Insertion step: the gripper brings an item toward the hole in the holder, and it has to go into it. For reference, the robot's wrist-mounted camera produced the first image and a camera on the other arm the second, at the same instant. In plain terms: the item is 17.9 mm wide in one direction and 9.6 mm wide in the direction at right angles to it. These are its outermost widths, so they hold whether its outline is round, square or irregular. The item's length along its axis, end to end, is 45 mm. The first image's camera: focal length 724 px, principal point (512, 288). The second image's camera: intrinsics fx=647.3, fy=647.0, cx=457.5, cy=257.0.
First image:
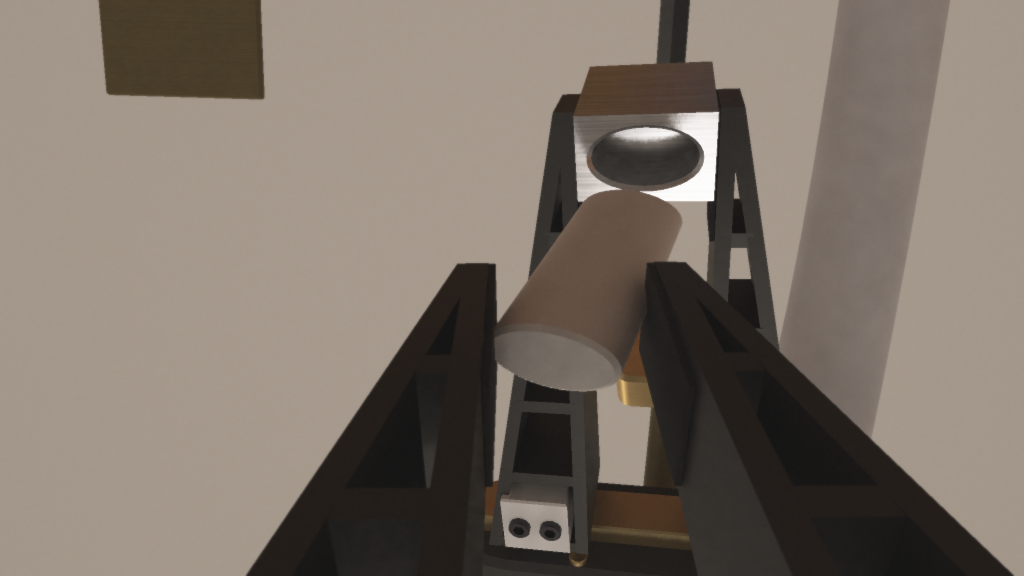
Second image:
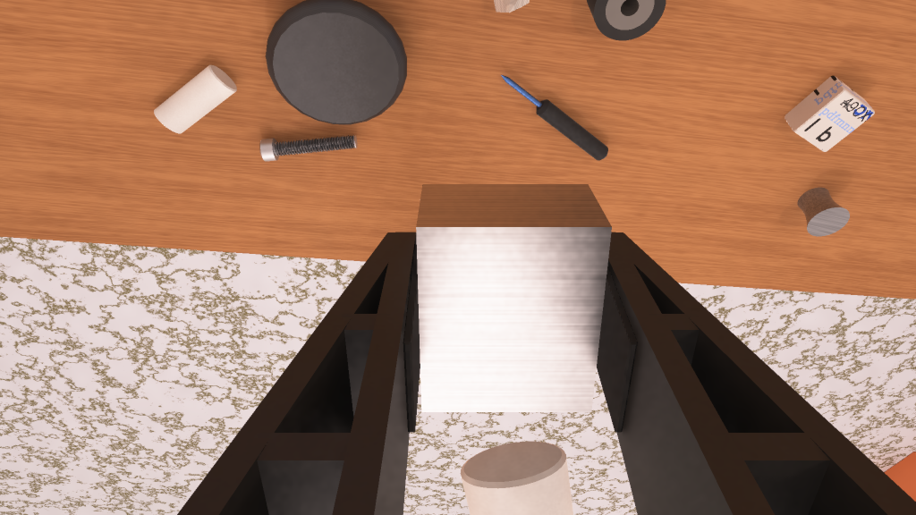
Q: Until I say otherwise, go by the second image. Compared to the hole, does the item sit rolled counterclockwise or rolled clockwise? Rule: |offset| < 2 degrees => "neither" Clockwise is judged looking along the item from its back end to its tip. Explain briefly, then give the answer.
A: Across its tip, its midline runs from (464, 469) to (560, 452)
Matched to the hole, that would run from (464, 467) to (561, 454)
So it's rolled about 4° clockwise
Answer: Clockwise

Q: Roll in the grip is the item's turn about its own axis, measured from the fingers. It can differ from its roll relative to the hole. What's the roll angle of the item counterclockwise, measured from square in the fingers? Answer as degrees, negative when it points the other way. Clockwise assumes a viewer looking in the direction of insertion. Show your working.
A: Across its tip, its midline runs from (464, 469) to (560, 452)
Square in the fingers, that would run from (464, 470) to (560, 452)
So it's rolled about 0°
Answer: 0

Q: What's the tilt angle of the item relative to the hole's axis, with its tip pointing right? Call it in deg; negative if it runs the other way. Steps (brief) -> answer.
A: Tip at (512, 461)
10 mm back along its center line: (520, 502)
If it were straight, that would be at (510, 505)
The difference has a component of 9.5 px right
At about 5.82 px/mm, that's 9.5 / 5.82 = 1.6 mm
Its back end leans asin(1.6 / 10) = 9° that way, so its tip points left
Answer: -9

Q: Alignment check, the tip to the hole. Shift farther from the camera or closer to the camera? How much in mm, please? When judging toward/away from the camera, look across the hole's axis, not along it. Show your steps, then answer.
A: The second image: tip at (512, 461), hole at (503, 378)
The first image: tip at (631, 214), hole at (644, 159)
Let g be the gap along the axis, d the offset away from the second image's camera, and s the offset to the right in the second image
s ≈ 2.1 mm
In the second image it looks 13.5 mm out along the axis: 0.81 g - 0.58 d + 0.01 s = 13.5
In the first image it looks 9.6 mm out along the axis: 0.4 g - 0.9 d + 0.17 s = 9.6
Solving: g = 13.6 mm, d = -4.2 mm
Answer: Farther, 4.2 mm

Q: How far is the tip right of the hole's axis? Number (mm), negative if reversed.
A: 2.1

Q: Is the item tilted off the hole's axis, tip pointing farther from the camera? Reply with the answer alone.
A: No
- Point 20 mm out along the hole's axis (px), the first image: (639, 208)
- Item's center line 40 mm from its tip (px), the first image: (562, 339)
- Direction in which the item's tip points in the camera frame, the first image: [0.36, -0.49, 0.80]
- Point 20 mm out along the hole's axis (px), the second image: (499, 471)
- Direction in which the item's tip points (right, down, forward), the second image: [-0.17, -0.86, -0.47]
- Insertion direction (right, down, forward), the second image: [0.00, -0.90, -0.43]
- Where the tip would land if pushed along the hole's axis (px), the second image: (515, 394)
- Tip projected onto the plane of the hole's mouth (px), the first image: (635, 180)
